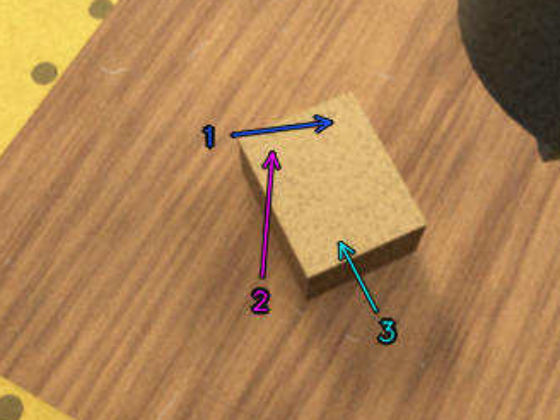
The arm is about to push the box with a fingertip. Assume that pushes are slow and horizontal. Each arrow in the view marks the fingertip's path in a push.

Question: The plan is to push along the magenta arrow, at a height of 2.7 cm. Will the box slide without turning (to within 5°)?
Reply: No
